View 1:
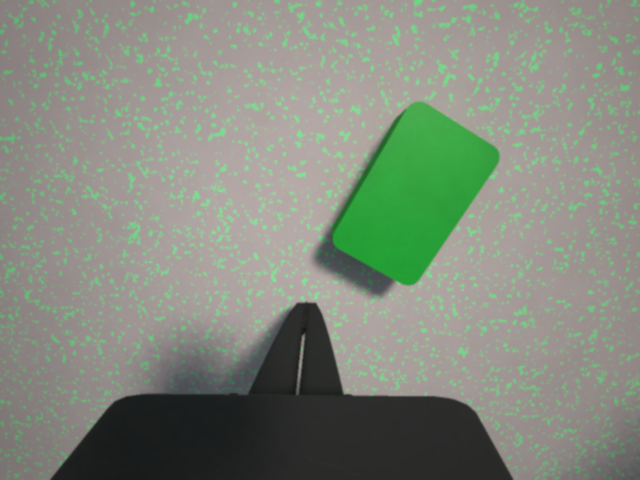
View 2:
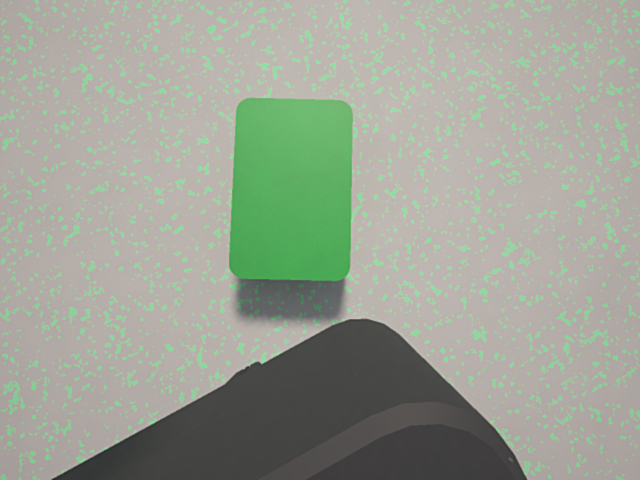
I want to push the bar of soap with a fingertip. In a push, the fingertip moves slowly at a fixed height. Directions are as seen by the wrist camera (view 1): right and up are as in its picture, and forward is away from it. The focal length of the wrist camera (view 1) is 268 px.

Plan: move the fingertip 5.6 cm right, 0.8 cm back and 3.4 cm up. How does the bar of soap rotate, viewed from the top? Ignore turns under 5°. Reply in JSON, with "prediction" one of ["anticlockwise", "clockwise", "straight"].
{"prediction": "anticlockwise"}

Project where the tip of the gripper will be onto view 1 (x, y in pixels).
(409, 246)

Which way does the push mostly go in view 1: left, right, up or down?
right

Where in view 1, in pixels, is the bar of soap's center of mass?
(406, 198)

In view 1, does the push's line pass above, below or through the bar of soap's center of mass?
Below it

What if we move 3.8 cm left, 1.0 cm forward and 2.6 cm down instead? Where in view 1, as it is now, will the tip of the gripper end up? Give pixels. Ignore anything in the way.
(245, 343)
